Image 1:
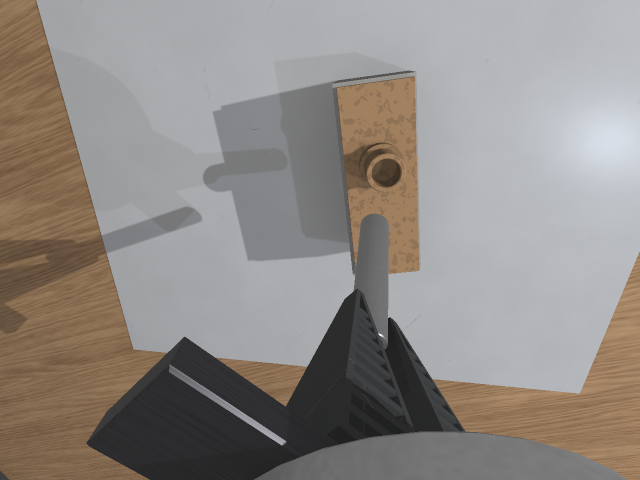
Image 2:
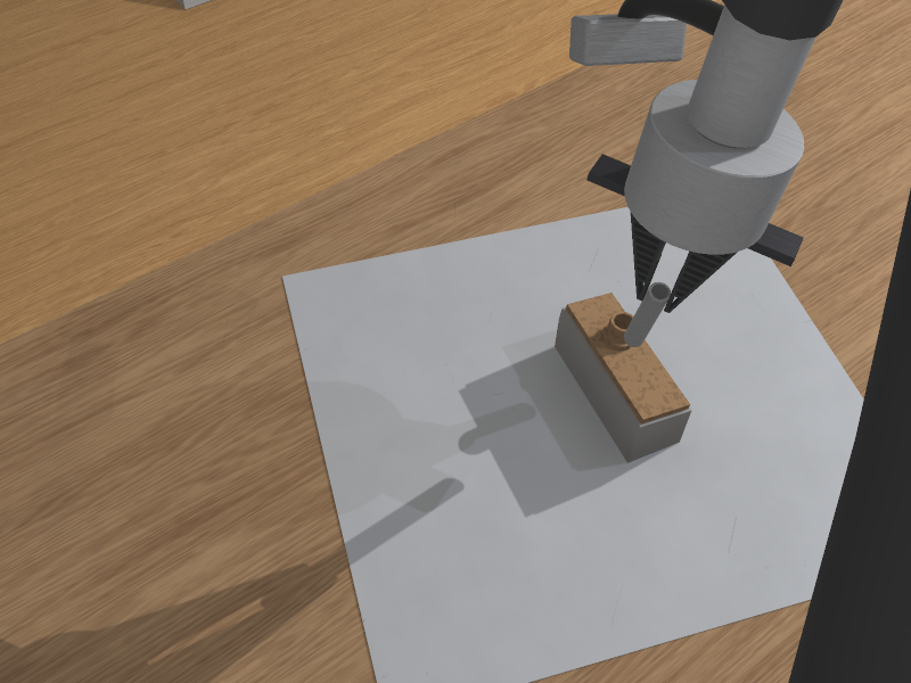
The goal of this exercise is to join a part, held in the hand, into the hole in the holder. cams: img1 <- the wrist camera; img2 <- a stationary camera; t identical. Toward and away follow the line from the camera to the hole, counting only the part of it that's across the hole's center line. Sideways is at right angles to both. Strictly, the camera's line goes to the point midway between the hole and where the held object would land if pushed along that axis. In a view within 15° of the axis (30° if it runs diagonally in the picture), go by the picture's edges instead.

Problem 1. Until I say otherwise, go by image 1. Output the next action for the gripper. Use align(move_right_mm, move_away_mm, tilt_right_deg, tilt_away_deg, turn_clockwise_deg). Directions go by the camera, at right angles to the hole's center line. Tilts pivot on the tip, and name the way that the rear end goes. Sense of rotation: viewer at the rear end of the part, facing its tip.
align(13.6, -17.8, 13, -10, 0)
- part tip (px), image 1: (374, 225)
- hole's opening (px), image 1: (386, 173)
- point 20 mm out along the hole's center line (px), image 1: (392, 185)
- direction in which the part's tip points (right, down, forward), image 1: [0.15, -0.63, 0.77]
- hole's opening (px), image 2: (624, 321)
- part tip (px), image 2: (633, 338)
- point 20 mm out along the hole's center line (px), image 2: (631, 301)
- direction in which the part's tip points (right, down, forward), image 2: [-0.06, 0.41, 0.91]
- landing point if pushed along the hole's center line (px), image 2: (630, 347)
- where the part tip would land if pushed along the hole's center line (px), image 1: (372, 217)
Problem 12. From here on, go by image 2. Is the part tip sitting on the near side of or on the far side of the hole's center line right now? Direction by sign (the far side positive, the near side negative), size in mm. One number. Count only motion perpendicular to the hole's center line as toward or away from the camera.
-20.2
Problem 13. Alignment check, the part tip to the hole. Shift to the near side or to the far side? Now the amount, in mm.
20.2 mm to the far side
